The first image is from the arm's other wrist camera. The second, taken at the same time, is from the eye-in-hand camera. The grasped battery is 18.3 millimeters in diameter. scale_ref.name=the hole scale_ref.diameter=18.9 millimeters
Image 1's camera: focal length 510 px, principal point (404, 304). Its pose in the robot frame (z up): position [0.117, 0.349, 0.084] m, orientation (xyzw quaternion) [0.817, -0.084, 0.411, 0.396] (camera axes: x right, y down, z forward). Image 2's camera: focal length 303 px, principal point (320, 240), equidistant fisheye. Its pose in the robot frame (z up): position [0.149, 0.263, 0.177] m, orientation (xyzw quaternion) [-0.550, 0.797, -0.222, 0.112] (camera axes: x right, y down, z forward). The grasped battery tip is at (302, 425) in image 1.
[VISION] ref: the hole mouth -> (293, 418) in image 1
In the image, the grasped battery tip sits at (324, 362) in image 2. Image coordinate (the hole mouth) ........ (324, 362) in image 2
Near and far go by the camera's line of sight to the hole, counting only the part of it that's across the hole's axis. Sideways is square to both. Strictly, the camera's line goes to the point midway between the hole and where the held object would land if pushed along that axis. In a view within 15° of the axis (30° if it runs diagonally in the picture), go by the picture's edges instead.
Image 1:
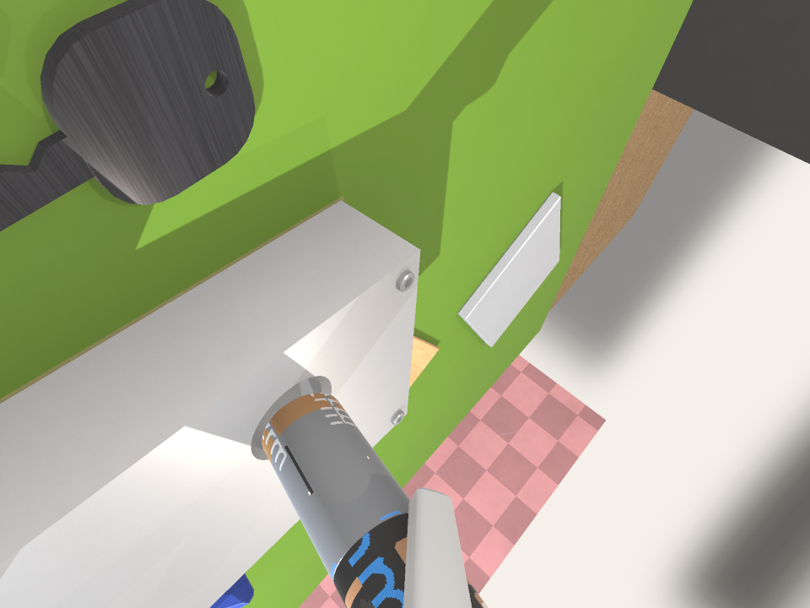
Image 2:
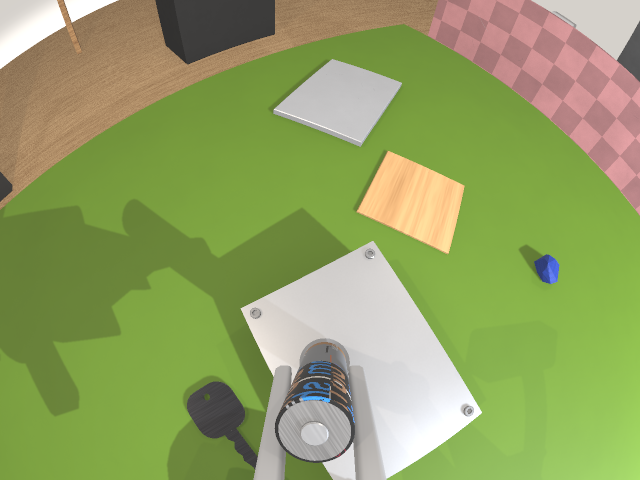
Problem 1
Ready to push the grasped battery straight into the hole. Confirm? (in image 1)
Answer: Not yet. Swing the grasped battery's back end 11° toward the top of the picture and 14° further from the camera, pivoting on its tip. Then push it straight in.

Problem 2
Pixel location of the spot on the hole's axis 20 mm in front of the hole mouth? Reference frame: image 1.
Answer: (359, 479)

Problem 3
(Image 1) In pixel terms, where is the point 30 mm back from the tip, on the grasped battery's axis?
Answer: (373, 539)

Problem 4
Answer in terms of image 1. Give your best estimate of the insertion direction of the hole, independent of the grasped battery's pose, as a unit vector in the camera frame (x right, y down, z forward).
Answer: [-0.75, -0.52, 0.42]

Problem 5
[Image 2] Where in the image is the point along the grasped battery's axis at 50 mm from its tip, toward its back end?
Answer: (318, 407)

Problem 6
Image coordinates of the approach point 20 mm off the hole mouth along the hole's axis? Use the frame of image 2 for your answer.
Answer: (324, 360)

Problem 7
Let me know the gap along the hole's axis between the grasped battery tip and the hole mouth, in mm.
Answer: 3 mm

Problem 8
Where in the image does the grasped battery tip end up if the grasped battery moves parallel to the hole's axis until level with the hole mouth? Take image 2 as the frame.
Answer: (324, 362)

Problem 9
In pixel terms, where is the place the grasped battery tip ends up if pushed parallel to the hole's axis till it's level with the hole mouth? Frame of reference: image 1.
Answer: (294, 417)

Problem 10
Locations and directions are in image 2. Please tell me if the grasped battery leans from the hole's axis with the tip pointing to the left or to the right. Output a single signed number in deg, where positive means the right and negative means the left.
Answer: 2

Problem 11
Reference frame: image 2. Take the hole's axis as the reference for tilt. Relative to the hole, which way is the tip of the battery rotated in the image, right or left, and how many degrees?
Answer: Right, 2 degrees

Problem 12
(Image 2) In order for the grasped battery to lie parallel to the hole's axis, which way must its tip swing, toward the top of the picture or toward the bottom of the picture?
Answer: down

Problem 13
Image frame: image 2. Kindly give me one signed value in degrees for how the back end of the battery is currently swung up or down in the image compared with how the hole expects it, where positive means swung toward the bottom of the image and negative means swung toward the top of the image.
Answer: +18°
